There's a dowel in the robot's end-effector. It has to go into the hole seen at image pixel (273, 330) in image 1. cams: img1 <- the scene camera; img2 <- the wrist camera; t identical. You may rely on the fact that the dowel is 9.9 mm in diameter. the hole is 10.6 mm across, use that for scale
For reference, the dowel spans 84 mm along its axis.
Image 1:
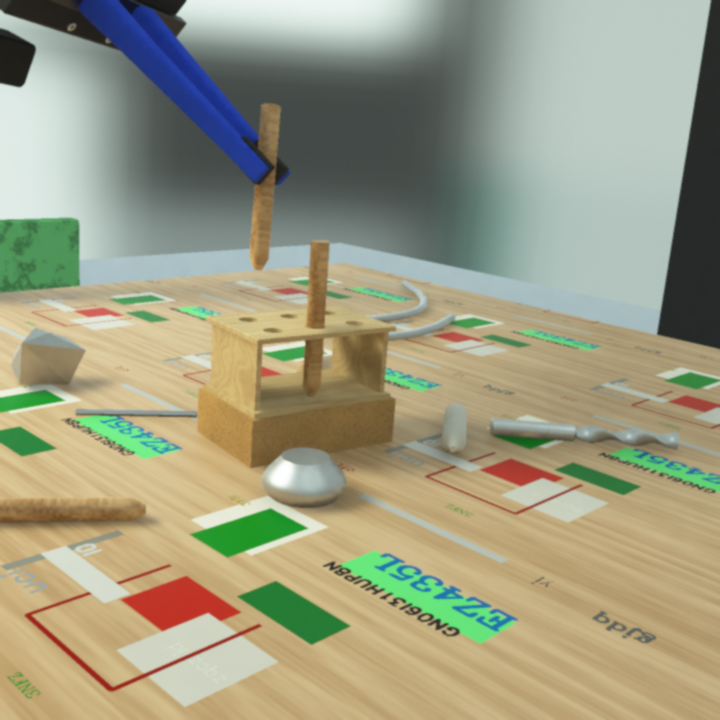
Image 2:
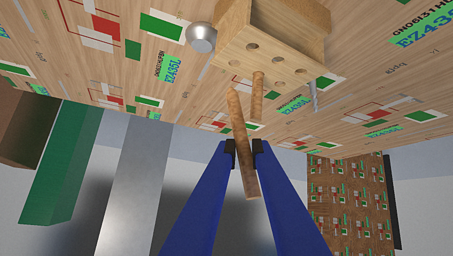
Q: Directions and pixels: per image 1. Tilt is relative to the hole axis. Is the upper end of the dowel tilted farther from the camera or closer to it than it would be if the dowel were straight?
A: farther
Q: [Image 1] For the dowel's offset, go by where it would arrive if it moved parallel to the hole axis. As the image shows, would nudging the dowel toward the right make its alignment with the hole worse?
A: No
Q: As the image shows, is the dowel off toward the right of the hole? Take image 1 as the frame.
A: No
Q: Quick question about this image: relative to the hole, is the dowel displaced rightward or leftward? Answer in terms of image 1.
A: It's displaced leftward.
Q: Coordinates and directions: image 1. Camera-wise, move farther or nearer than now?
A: Nearer
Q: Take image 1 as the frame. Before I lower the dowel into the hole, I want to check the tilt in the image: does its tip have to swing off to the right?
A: Yes
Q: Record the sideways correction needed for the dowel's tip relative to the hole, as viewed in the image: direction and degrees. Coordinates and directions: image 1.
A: Right, 1.9°
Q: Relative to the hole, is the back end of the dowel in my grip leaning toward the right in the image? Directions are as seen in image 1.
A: Yes
